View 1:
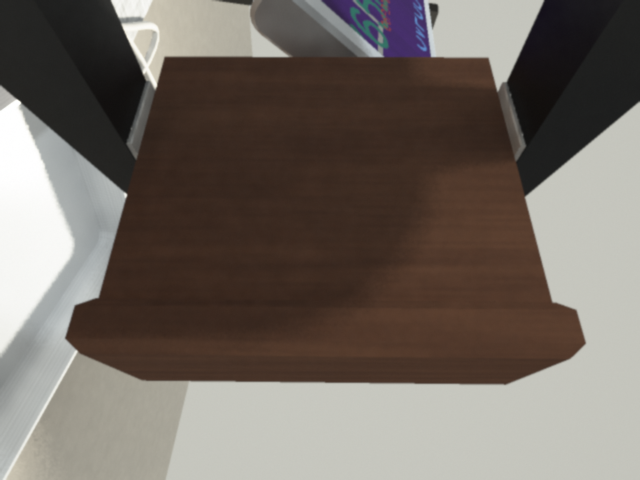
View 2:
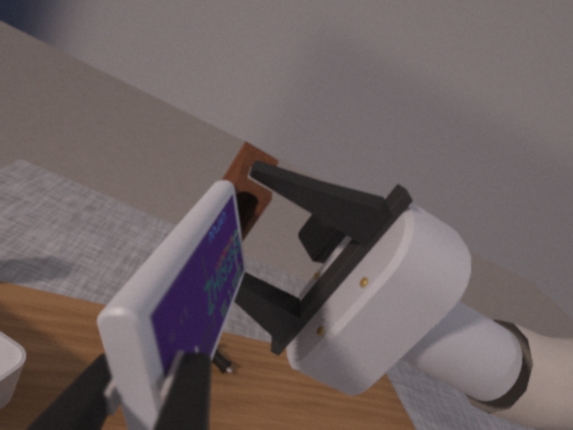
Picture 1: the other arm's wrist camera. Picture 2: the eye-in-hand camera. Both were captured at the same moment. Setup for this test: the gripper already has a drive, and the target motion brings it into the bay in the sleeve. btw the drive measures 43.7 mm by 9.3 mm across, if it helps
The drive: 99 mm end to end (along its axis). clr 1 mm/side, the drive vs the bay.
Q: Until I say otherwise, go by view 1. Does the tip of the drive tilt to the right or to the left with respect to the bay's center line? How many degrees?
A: Left, 3.8 deg

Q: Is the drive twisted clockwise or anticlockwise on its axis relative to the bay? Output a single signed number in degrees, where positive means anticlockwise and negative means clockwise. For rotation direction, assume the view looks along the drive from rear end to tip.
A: 38.6

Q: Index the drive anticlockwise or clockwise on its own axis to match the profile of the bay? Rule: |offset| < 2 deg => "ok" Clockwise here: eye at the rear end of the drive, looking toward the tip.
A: Clockwise

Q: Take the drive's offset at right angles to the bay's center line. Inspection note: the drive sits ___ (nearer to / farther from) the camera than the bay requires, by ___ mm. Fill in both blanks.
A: Farther from, 0.8 mm

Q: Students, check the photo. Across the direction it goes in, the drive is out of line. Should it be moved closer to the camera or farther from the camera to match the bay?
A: Closer

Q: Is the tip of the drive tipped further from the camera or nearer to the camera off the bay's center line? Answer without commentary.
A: Nearer

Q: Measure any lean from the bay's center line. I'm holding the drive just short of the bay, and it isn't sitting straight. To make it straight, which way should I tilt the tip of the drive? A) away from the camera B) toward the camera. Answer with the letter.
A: A
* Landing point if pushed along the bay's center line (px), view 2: (231, 223)
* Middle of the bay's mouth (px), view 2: (225, 233)
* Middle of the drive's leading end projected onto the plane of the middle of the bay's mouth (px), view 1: (358, 100)
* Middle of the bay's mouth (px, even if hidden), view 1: (325, 97)
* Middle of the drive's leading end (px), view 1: (357, 82)
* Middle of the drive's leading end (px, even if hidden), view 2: (230, 228)

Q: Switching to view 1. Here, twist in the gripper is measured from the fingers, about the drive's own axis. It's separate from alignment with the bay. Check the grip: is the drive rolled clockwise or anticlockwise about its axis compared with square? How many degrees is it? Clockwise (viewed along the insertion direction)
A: Anticlockwise, 5.7 deg
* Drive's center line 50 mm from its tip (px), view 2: (198, 286)
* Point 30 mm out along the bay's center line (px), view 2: (216, 273)
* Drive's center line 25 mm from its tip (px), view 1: (361, 15)
